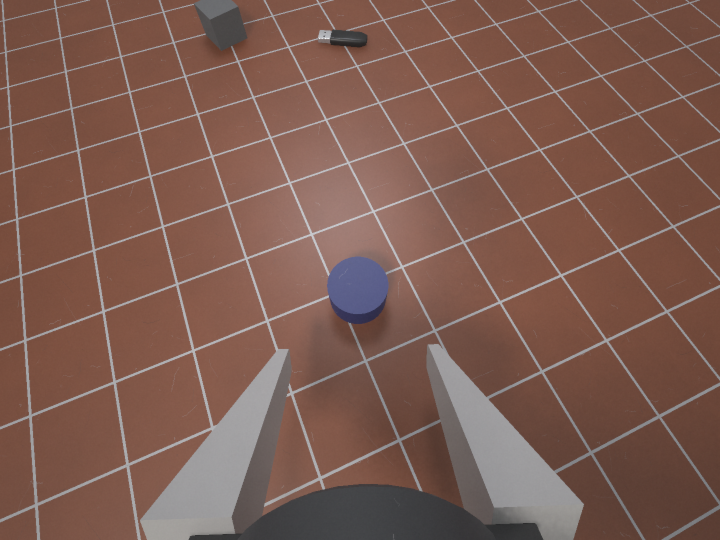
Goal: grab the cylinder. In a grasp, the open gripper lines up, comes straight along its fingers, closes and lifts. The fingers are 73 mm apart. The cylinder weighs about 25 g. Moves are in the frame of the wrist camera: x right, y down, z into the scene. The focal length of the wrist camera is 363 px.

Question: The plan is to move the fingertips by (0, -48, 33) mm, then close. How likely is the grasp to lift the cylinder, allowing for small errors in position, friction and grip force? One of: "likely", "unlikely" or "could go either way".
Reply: could go either way

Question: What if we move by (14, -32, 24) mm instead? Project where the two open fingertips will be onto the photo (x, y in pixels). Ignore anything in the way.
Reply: (321, 295) and (442, 292)

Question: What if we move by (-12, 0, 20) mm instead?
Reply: (276, 350) and (399, 346)

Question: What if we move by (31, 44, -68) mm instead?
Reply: (343, 531) and (552, 524)

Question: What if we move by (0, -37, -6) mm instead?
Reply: (288, 291) and (428, 287)

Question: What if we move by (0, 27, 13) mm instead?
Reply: (294, 400) and (422, 395)

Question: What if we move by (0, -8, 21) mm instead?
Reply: (297, 336) and (420, 332)

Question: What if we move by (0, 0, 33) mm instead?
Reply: (300, 346) and (417, 342)
